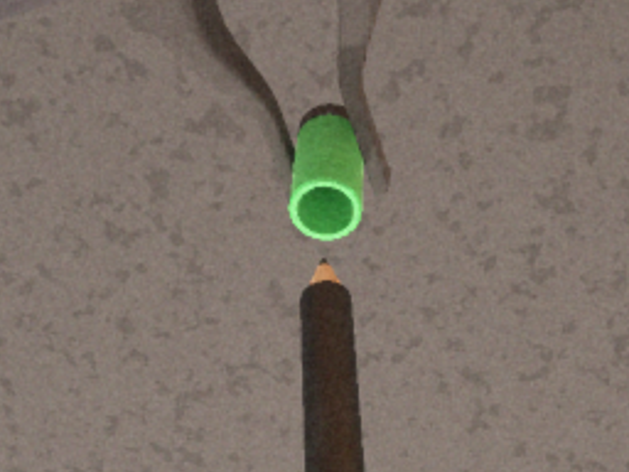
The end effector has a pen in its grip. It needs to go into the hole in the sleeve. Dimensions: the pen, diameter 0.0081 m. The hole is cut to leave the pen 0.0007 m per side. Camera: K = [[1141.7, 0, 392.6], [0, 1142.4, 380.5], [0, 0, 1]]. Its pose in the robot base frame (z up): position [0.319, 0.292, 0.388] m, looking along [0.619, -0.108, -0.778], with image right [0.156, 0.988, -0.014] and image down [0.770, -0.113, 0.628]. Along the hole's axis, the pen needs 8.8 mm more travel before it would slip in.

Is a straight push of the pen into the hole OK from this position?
Not yet. Swing the pen's rear end 5° left and 3° closer to the camera, pivoting on its leading end. Shift the pen 3.6 mm closer to the camera. Then push it straight in.
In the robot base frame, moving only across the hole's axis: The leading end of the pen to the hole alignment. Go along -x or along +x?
-x
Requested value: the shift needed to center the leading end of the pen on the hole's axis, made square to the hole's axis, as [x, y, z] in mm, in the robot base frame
[-3.6, 0.6, 0.2]
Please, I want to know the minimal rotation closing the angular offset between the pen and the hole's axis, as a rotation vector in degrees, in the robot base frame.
[4, -4, 0]
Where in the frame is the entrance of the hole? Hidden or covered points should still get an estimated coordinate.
(325, 210)
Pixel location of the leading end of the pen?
(323, 260)
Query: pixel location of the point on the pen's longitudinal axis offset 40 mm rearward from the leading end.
(333, 445)
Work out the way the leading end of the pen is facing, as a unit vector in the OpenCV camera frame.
[-0.08, -0.71, 0.70]
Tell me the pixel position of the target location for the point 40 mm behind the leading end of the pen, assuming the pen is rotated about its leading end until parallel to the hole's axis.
(310, 434)
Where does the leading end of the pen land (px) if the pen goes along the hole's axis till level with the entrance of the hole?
(326, 229)
